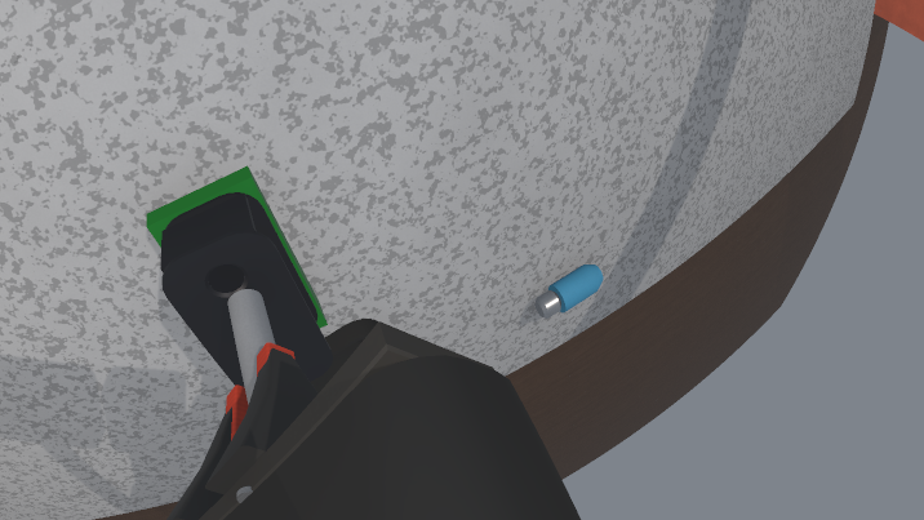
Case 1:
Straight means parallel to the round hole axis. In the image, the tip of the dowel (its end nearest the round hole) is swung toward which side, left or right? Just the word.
left
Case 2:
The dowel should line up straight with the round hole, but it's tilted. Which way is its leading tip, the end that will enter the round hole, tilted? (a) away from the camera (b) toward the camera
b
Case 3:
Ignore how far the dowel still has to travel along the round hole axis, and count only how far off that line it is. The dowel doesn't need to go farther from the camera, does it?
No, it doesn't.
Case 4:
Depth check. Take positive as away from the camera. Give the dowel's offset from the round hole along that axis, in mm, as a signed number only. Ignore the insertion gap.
+3.5
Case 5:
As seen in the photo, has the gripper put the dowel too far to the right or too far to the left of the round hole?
It has put it too far to the right.
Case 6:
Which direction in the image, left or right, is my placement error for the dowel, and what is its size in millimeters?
Right, 4.8 mm
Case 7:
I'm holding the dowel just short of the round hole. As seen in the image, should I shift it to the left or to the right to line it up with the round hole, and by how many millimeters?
To the left, 4.8 mm
